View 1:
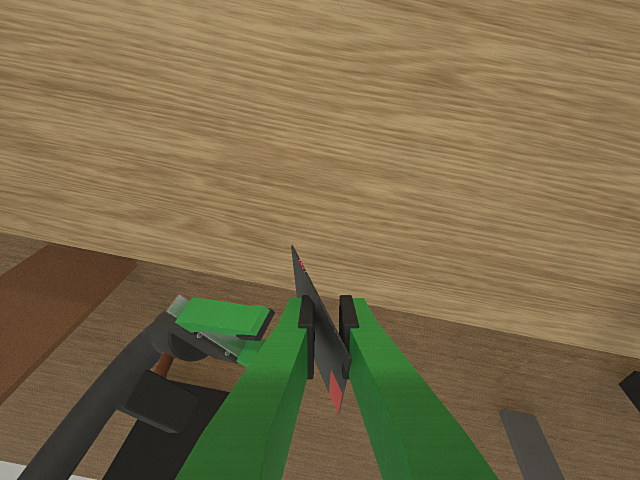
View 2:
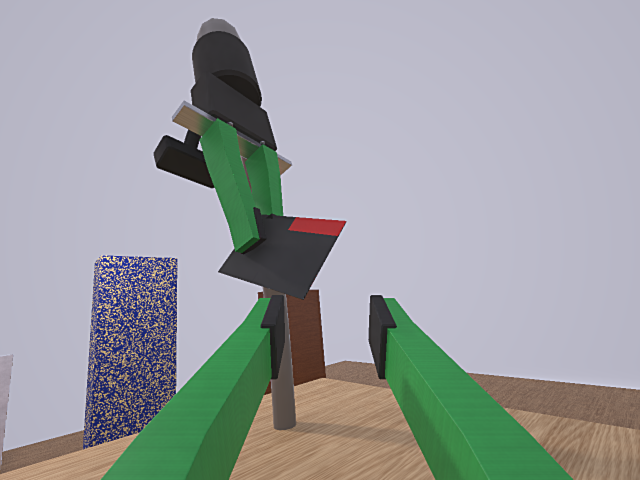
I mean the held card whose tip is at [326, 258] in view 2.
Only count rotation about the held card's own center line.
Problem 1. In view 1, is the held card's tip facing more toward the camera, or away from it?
Away

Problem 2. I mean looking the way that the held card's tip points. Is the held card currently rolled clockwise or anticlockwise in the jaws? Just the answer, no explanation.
Anticlockwise

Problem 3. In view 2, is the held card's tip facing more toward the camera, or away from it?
Toward

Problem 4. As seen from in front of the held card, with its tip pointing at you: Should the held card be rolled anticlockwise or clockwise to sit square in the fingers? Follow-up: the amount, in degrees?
24.7° anticlockwise
